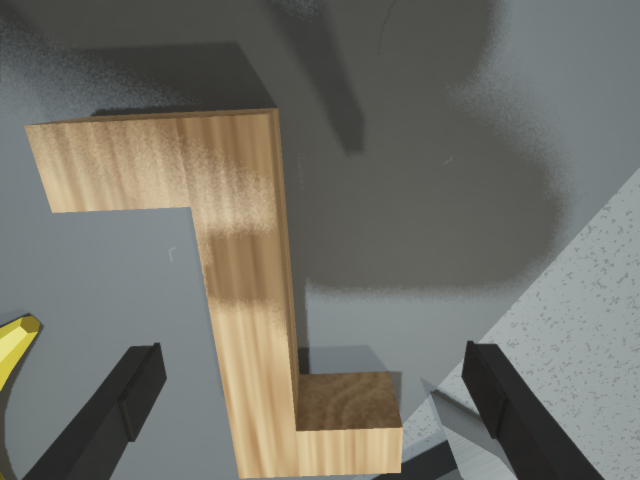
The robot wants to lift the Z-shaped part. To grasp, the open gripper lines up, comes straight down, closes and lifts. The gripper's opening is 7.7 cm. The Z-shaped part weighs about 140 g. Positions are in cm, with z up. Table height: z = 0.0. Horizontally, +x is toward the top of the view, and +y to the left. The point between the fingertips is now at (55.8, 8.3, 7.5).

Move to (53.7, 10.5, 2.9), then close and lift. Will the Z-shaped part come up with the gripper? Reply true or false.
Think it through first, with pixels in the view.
Open fingertips: (158, 326) and (356, 325)
Their height above the table: 2.9 cm
Way in: clear.
The fingers overlap it by 0.5 cm from their tips.
Width at the pads: 2.7 cm
Once gripped, the pads press on it head-on.
Weight: about 140 g
Center of mass: (257, 309), 0.1 cm horizontally from the middle of where it's gripped
The pads can hold that.
Answer: true

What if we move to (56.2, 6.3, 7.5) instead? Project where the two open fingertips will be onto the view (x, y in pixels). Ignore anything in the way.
(240, 348) and (543, 346)
